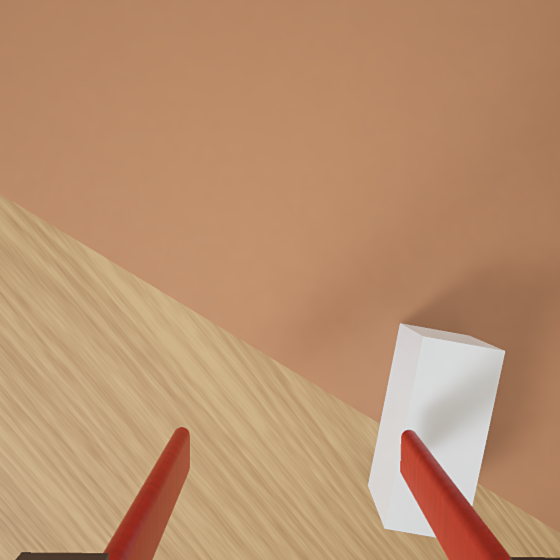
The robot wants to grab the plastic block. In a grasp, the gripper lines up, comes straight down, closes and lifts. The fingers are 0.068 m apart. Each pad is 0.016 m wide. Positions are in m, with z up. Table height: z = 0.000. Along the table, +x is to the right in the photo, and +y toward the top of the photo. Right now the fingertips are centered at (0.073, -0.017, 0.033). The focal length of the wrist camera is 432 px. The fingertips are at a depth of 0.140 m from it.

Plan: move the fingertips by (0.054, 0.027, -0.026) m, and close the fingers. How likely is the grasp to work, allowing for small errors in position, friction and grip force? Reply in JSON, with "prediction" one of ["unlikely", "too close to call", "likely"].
{"prediction": "likely"}
